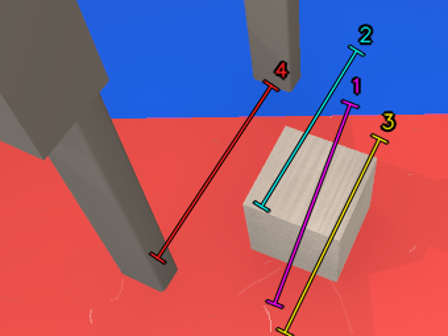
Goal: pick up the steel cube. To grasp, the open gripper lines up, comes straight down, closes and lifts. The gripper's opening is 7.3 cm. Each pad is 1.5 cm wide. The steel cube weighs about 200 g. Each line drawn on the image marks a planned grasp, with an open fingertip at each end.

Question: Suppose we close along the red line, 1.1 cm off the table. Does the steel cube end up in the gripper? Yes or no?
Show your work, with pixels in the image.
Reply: Open fingertips: [157, 257] and [271, 85]
Way in: clear.
Between the pads: nothing. They close 1.1 cm to the side of it.
Answer: No
